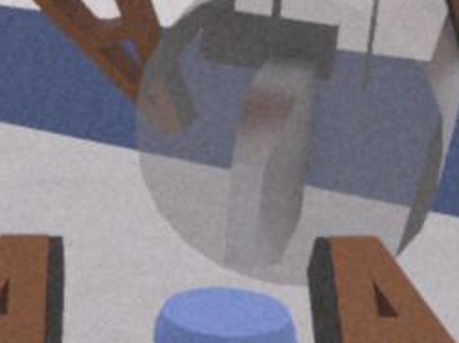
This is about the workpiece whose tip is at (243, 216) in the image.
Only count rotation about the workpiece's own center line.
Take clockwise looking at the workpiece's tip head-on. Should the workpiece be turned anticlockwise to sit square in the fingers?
yes

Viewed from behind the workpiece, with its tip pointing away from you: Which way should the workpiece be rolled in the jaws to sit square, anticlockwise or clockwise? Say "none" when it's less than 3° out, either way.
clockwise

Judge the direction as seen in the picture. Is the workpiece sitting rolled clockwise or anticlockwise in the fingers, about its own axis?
clockwise

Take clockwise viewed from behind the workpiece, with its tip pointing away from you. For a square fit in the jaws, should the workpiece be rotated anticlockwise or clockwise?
clockwise
